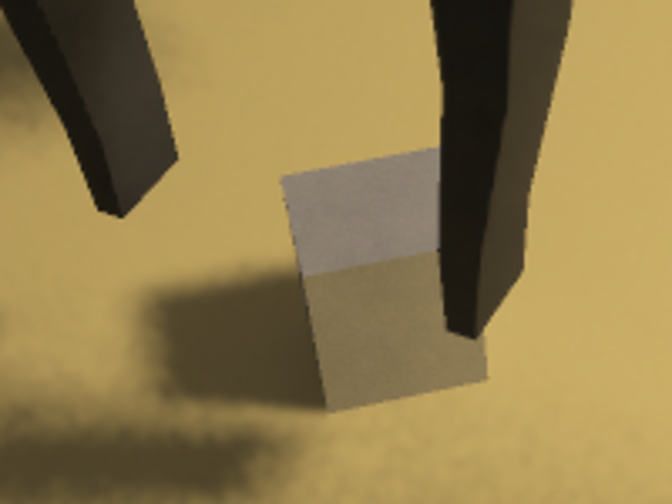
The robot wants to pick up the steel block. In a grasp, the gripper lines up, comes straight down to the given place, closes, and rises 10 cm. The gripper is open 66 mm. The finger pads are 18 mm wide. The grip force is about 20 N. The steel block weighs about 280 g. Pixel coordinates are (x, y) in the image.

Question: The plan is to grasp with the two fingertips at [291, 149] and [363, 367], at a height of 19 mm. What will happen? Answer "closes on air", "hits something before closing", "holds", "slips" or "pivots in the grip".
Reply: holds
